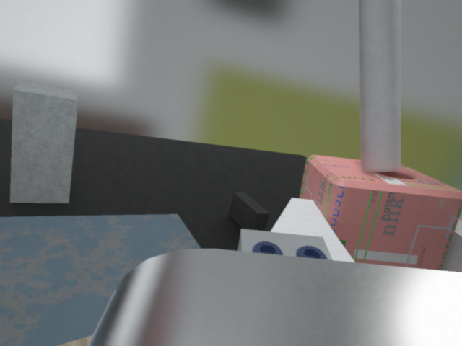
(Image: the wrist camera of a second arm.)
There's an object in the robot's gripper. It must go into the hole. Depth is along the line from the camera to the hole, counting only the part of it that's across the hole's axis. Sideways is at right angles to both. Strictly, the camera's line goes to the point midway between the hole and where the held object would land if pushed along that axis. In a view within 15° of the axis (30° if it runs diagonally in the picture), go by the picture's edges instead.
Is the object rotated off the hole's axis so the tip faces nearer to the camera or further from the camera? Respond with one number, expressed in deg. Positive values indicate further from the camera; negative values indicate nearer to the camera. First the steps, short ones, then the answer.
If it were straight, the object would be seen about 79° from end-on
It's seen about 84° from end-on
Its back end leans 84 - 79 = 5° further from the camera, so its tip points nearer to the camera
Answer: -5
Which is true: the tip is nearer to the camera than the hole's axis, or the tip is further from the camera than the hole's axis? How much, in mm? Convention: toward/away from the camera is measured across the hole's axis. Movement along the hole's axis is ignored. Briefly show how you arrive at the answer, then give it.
Tip at [380, 170], hole at [393, 173]
Gap along the axis ≈ 1.4 mm
Pushed straight in, it lands at [378, 174]
Its miss has a component of 4.7 px nearer to the camera
Scale that way ≈ 0.68 px/mm
Offset = 4.7 / 0.68 = 6.9 mm
Answer: Nearer, 6.9 mm
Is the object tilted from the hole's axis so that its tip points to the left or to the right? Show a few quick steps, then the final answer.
Tip at [380, 170]
30 mm back along its center line: [379, 60]
If it were straight, that would be at [409, 57]
The difference has a component of 29.0 px to the left
At about 4.21 px/mm, that's 29.0 / 4.21 = 6.9 mm
Its back end leans asin(6.9 / 30) = 13° that way, so its tip points to the right
Answer: Right
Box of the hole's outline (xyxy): [372, 167, 415, 179]
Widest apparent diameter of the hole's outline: 44 px
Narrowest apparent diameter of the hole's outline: 7 px
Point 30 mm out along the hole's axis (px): [421, 67]
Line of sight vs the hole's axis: 79°
